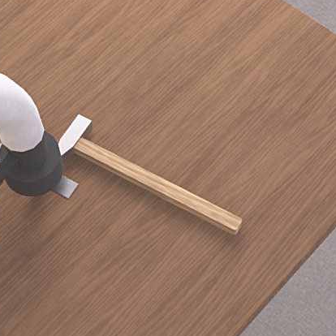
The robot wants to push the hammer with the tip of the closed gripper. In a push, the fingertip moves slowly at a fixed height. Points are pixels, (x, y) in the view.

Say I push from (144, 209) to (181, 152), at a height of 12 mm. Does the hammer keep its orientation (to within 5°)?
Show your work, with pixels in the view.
In the view, it goes mostly up.
The center of mass is at (86, 146).
The push's line passes right of the center of mass.
Pushing up, right of the center of mass, turns it counterclockwise.
Answer: No
